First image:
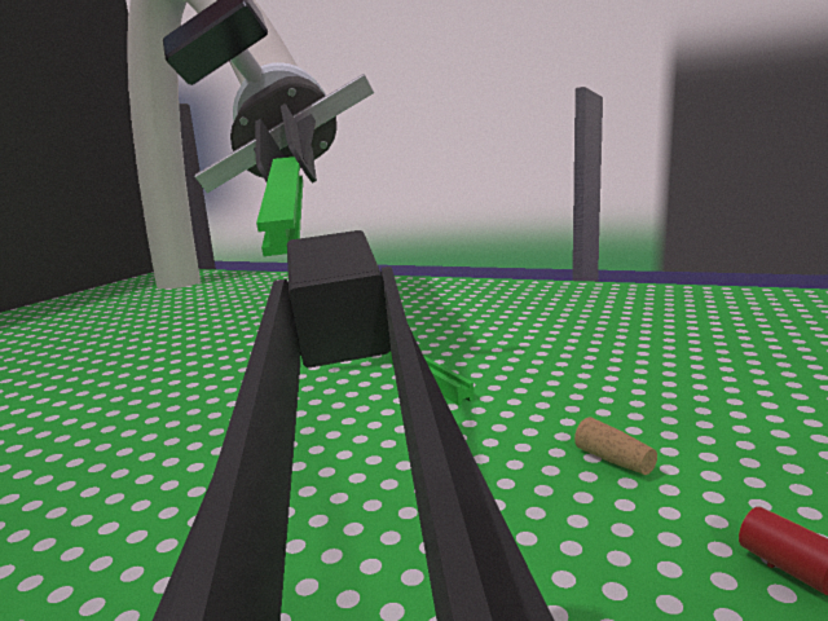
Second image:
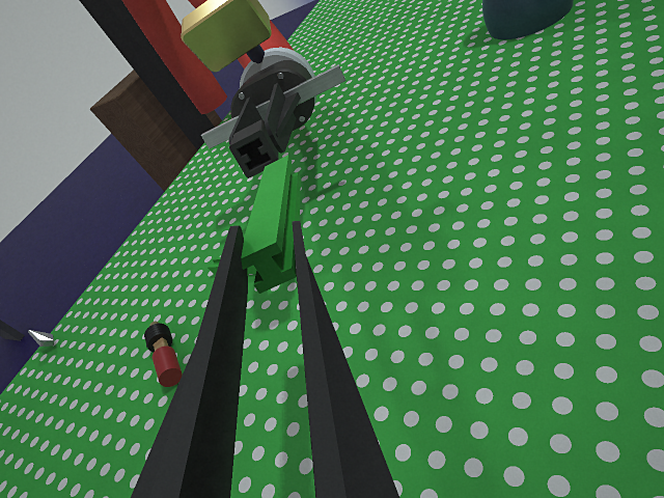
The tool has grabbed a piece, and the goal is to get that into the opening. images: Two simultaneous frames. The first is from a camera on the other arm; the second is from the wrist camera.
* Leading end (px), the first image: [278, 238]
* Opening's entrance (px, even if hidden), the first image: [331, 270]
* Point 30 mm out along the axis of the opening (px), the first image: [322, 233]
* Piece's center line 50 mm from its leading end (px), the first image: [284, 193]
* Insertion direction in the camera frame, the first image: [0.21, 0.44, -0.88]
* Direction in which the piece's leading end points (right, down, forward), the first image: [0.15, 0.47, -0.87]
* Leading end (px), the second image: [283, 172]
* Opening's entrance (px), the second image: [254, 154]
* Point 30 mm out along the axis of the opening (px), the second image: [251, 171]
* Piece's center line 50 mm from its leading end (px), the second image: [276, 215]
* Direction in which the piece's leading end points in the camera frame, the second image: [-0.05, -0.45, 0.89]
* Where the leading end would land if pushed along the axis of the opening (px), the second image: [281, 148]
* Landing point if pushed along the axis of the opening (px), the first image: [277, 292]
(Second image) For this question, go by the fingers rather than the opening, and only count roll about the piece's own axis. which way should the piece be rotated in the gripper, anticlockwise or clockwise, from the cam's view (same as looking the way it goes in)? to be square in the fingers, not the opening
clockwise
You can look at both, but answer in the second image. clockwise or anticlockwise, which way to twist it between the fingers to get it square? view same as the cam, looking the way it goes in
clockwise
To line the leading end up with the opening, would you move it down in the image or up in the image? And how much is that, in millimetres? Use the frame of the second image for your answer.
Down, 2.9 mm
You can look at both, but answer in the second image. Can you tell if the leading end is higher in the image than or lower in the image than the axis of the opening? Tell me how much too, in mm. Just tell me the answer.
Higher, 2.9 mm
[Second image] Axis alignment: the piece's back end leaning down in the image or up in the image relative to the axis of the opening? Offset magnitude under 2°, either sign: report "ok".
ok
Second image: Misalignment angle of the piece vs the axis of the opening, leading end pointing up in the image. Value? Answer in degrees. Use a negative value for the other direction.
0
